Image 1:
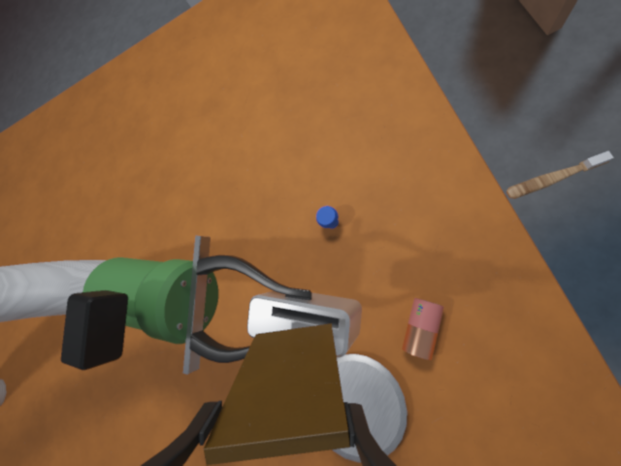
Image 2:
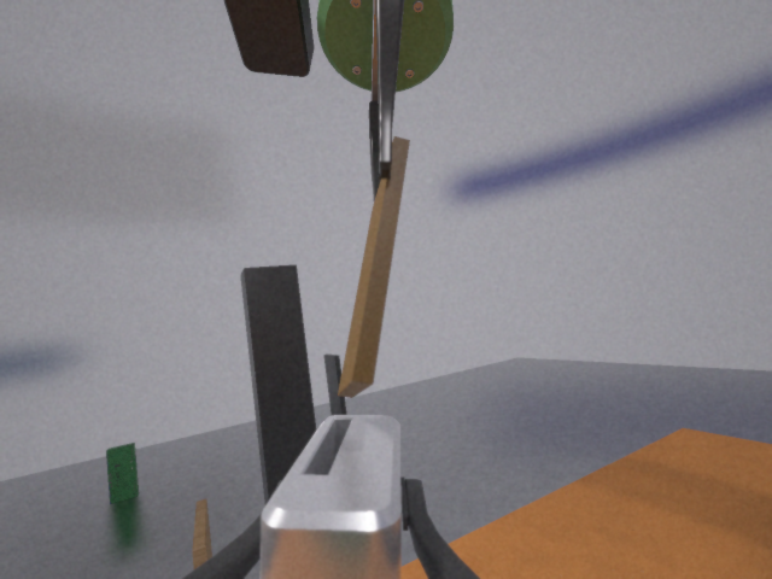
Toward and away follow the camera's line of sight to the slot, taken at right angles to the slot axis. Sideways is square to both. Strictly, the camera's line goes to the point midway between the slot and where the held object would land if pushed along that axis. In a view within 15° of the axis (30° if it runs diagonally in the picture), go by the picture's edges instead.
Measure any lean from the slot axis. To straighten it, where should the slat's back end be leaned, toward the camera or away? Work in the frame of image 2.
It should be leaned toward the camera.
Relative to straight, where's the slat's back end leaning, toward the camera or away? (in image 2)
It's leaning away from the camera.
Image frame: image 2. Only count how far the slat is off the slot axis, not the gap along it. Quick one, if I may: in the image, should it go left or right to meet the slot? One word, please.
left
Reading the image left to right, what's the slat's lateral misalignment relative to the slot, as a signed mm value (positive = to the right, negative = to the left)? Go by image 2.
+6.3 mm
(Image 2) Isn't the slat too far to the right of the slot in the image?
Yes
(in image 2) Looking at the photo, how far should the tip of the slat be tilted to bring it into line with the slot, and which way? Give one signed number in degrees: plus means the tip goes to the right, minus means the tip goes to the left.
10.1°
